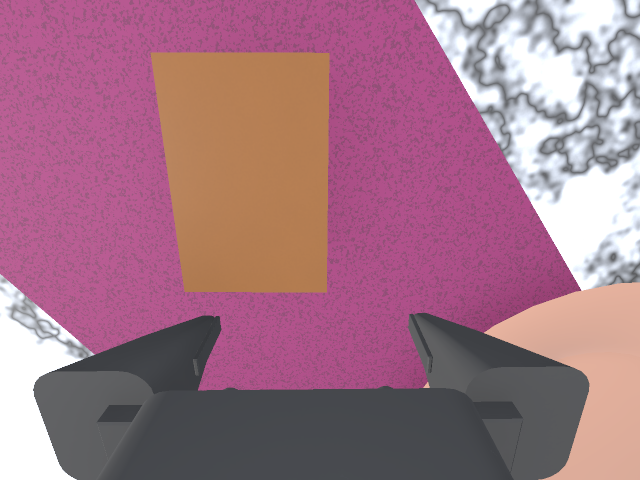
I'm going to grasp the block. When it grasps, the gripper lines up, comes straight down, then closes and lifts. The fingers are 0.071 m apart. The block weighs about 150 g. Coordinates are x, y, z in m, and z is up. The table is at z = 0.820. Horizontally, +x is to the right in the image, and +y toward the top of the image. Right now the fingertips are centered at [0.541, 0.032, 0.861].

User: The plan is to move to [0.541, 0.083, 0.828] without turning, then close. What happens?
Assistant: A finger hits the block on the way in.
